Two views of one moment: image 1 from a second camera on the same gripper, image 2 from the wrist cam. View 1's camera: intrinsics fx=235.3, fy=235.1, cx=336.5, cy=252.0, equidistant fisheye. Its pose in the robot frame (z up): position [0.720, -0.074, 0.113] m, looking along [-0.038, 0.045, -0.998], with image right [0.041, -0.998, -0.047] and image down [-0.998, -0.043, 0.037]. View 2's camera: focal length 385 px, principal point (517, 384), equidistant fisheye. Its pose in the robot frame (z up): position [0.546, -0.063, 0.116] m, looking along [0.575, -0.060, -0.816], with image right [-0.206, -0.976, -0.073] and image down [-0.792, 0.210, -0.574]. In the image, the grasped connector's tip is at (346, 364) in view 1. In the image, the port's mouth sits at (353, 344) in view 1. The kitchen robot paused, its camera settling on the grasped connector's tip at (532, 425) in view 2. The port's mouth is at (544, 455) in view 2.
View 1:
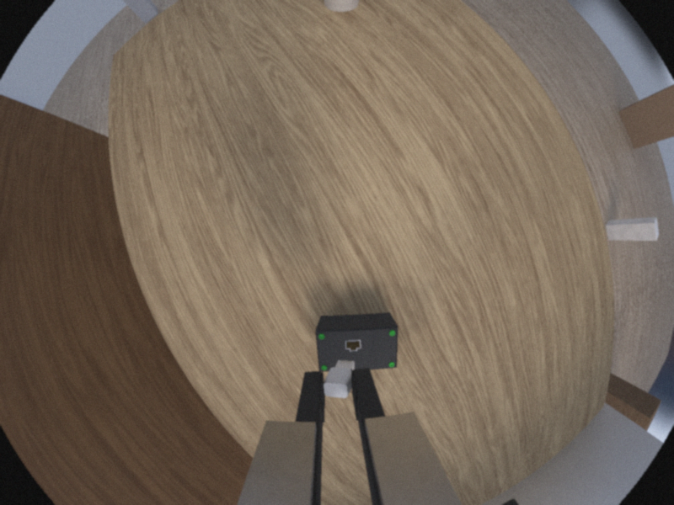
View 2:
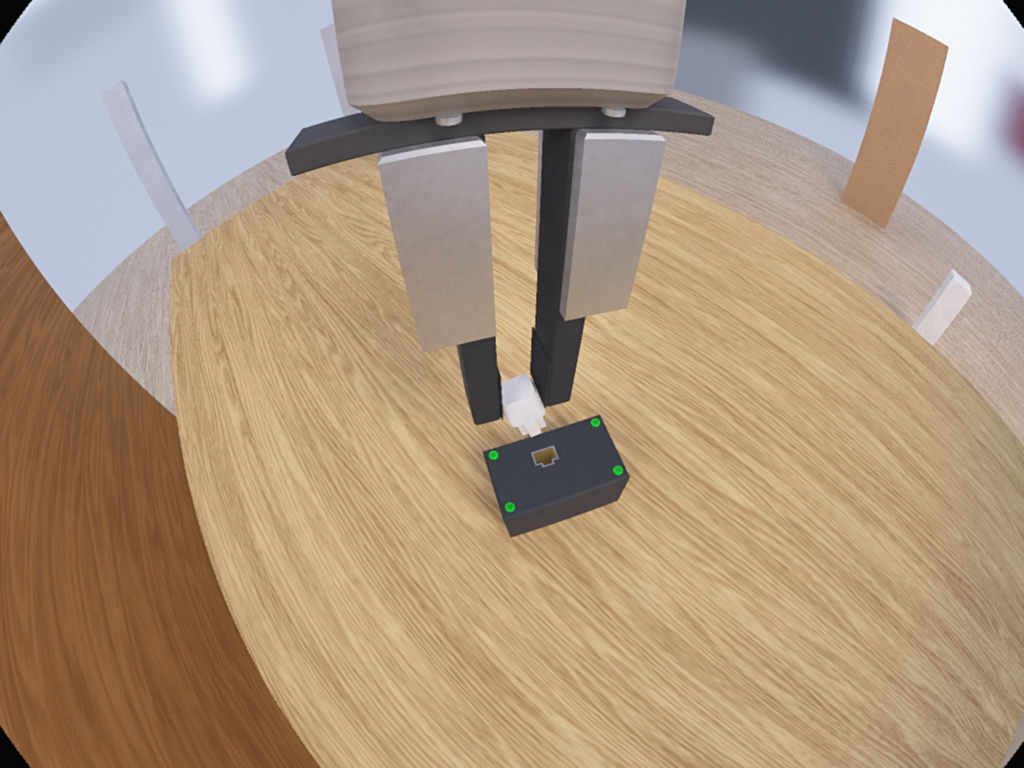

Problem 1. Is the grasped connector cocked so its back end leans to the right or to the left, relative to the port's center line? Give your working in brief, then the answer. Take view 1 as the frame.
Leading end at (346, 364)
30 mm back along its center line: (336, 387)
If it were straight, that would be at (346, 387)
The difference has a component of 9.1 px to the left
At about 1.63 px/mm, that's 9.1 / 1.63 = 5.6 mm
Its back end leans asin(5.6 / 30) = 11° that way, so its leading end points to the right
=> left
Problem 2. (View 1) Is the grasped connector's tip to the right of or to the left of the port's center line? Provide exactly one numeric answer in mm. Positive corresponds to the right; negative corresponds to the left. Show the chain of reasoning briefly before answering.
Leading end at (346, 364), port at (353, 344)
Gap along the axis ≈ 36.8 mm
Pushed straight in, it lands at (346, 344)
Its miss has a component of 6.2 px to the left
Scale that way ≈ 1.15 px/mm
Offset = 6.2 / 1.15 = 5.4 mm
=> -5.4
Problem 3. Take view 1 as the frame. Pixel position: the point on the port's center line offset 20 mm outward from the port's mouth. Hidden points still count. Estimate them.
(353, 354)
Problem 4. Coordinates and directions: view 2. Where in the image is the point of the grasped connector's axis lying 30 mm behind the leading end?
(516, 394)
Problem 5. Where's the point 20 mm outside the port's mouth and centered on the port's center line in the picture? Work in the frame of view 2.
(544, 439)
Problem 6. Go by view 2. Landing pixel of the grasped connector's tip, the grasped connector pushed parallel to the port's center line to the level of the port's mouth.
(535, 457)
